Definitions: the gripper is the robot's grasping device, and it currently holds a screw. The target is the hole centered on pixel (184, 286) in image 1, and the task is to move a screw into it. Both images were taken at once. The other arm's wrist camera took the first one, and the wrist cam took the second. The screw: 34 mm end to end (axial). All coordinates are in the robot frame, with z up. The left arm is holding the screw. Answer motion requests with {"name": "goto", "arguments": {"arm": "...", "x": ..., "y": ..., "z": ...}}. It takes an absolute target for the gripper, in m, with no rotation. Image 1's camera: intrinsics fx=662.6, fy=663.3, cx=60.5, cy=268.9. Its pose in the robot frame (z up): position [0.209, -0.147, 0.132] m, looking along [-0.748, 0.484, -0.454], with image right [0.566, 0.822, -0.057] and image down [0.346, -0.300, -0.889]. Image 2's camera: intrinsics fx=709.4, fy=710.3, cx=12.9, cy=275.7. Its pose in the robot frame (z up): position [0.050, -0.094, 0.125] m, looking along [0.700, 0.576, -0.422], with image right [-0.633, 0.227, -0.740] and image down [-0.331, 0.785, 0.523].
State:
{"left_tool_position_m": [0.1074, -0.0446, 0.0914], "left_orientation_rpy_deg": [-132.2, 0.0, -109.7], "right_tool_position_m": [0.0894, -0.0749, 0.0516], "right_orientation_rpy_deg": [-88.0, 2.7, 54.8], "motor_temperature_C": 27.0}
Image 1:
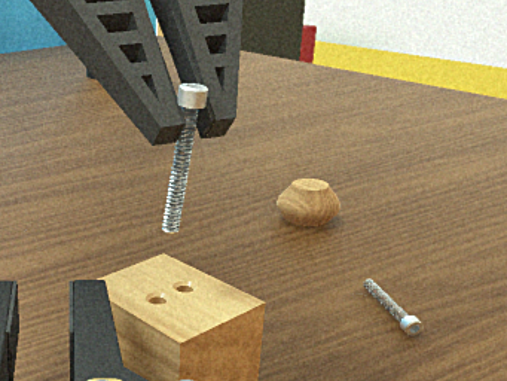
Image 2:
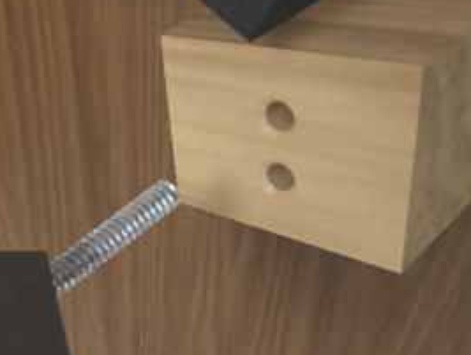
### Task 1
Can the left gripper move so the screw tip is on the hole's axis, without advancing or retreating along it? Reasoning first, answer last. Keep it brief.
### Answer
Now at [0.1074, -0.0446, 0.0914]
Move by [-0.0025, 0.0078, 0.0000]
x: 0.1074 - 0.0025 = 0.1049
y: -0.0446 + 0.0078 = -0.0368
z: 0.0914 + 0.0000 = 0.0914
Answer: {"name": "goto", "arguments": {"arm": "left", "x": 0.1049, "y": -0.0368, "z": 0.0914}}

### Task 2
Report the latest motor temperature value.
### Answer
27.0 C
